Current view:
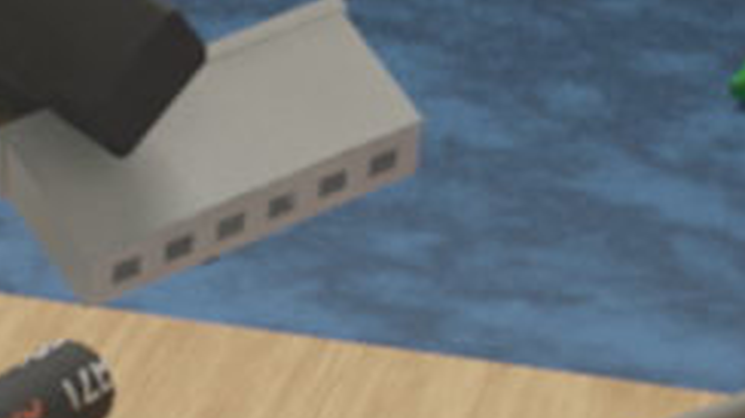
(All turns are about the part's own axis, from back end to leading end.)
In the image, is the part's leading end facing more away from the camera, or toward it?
toward
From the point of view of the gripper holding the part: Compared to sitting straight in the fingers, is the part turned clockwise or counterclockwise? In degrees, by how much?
counterclockwise, 25°
